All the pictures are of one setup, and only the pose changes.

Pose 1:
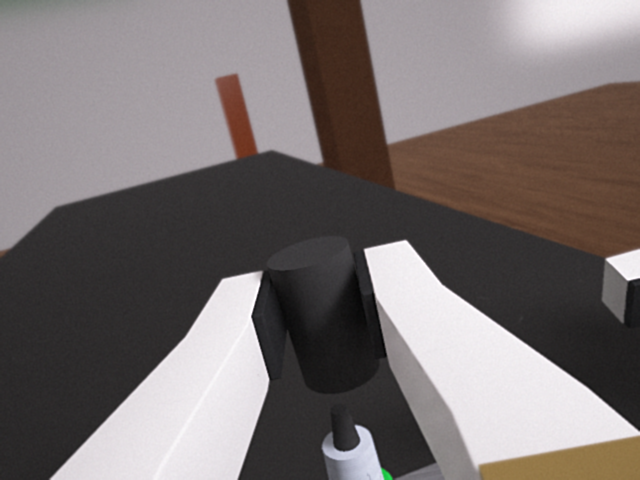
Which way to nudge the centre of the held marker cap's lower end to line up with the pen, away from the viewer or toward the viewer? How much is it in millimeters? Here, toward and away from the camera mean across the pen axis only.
Away, 1 mm
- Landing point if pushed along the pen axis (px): (351, 408)
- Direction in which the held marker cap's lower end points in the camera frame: [0.26, 0.92, 0.29]

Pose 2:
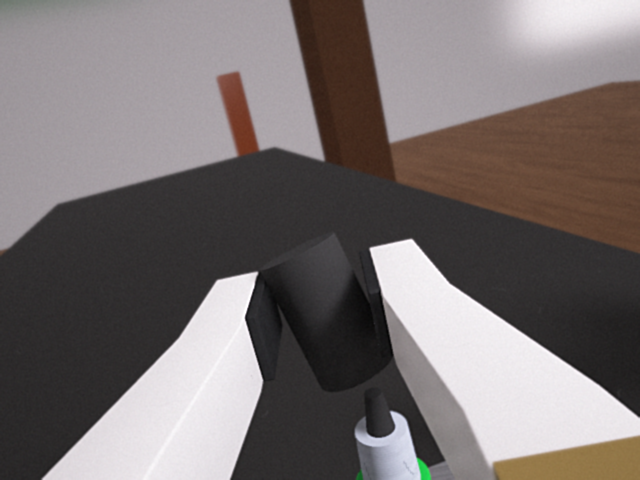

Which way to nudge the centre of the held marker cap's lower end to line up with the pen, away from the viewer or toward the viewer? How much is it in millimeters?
Toward, 1 mm
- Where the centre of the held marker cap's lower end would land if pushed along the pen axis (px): (362, 391)
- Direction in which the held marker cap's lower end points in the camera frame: [0.45, 0.89, 0.10]

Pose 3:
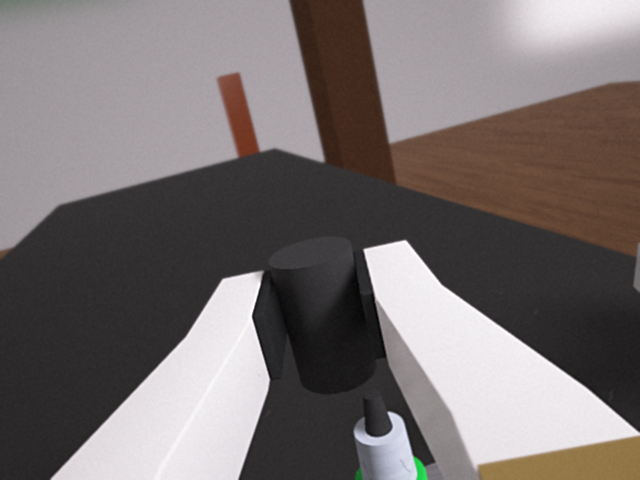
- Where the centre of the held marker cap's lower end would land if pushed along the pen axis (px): (345, 399)
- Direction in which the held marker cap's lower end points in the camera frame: [0.22, 0.93, 0.29]
